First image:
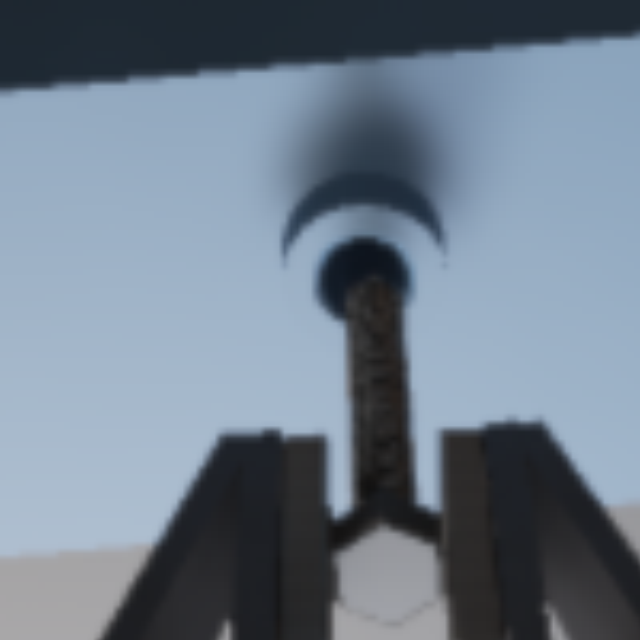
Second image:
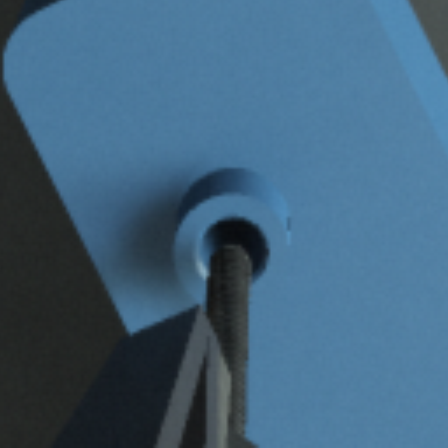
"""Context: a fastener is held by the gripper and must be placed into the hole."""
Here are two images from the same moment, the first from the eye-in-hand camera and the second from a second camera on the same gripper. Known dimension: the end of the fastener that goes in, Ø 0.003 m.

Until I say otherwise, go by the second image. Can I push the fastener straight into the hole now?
Yes. It's lined up and straight, so slide it straight in.
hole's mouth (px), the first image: [364, 281]
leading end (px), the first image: [374, 303]
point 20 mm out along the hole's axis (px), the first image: [371, 506]
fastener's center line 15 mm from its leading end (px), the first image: [383, 472]
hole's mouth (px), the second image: [231, 252]
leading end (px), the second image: [229, 264]
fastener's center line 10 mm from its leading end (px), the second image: [224, 353]
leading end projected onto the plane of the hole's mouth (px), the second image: [230, 246]
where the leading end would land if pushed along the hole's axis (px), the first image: [373, 282]
